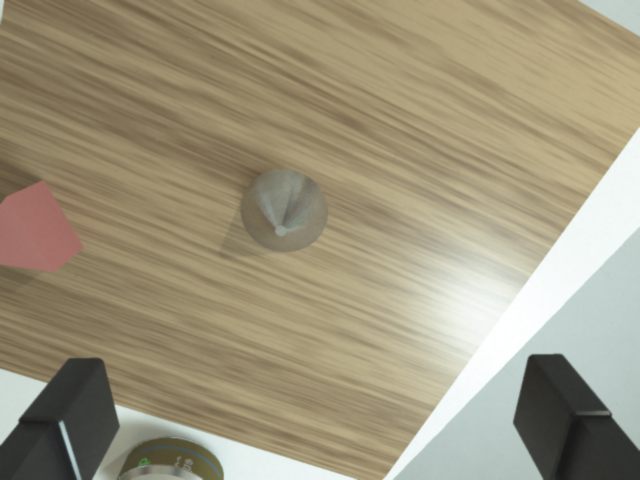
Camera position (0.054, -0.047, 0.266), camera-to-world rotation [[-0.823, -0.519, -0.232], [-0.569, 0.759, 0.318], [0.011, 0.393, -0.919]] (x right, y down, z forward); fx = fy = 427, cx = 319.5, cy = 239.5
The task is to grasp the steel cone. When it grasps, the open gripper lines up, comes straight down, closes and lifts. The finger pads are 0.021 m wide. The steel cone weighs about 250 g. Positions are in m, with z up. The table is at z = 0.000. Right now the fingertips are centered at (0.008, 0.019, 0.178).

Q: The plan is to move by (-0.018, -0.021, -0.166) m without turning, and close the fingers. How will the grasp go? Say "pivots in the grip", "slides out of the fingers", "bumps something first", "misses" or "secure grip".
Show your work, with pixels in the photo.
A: Open fingertips: (271, 189) and (445, 188)
Their height above the table: 0.012 m
Way in: a finger hits the steel cone at (270, 213).
Answer: bumps something first
